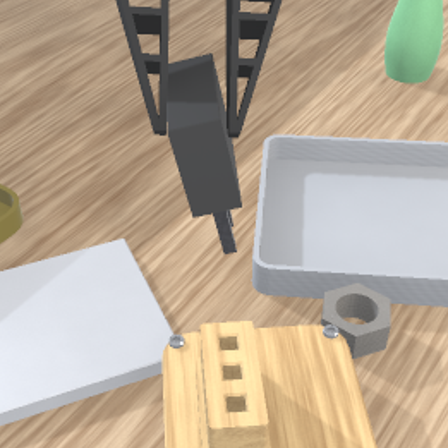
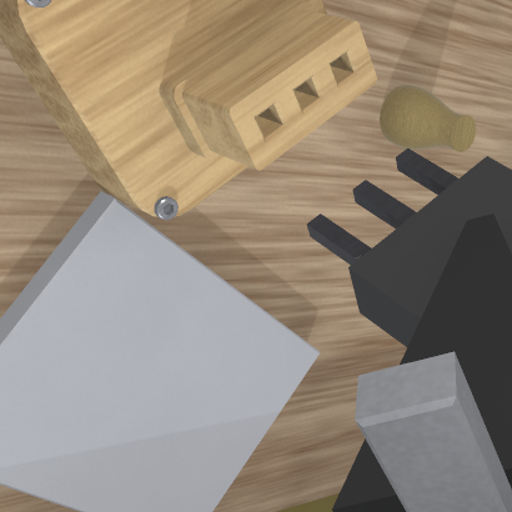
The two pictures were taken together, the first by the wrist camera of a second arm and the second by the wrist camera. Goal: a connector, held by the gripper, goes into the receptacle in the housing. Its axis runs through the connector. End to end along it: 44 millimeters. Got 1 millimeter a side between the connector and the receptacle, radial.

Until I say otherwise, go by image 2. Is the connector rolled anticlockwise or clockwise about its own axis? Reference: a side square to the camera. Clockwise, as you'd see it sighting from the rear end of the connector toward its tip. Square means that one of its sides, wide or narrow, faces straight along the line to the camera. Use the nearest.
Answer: clockwise
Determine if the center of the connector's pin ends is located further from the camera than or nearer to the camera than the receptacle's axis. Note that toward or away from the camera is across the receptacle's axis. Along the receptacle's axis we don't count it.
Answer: nearer
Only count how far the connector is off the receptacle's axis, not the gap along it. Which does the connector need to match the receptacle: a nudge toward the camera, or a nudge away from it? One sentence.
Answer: It needs a nudge away from the camera.
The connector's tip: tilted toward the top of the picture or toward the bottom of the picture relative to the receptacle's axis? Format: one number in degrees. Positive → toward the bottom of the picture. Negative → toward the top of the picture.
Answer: -10.1
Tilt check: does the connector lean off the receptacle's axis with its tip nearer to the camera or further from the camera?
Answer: nearer
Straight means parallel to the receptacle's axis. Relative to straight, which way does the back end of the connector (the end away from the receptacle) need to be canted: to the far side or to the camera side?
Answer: Camera side
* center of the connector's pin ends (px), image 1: (226, 223)
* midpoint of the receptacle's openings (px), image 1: (232, 371)
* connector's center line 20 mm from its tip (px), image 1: (211, 166)
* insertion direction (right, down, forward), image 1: [0.01, 0.73, 0.68]
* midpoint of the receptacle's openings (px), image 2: (308, 94)
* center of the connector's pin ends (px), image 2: (360, 191)
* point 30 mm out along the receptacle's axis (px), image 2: (397, 122)
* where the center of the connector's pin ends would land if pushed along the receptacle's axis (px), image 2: (239, 144)
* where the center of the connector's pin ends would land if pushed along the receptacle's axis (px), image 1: (226, 319)
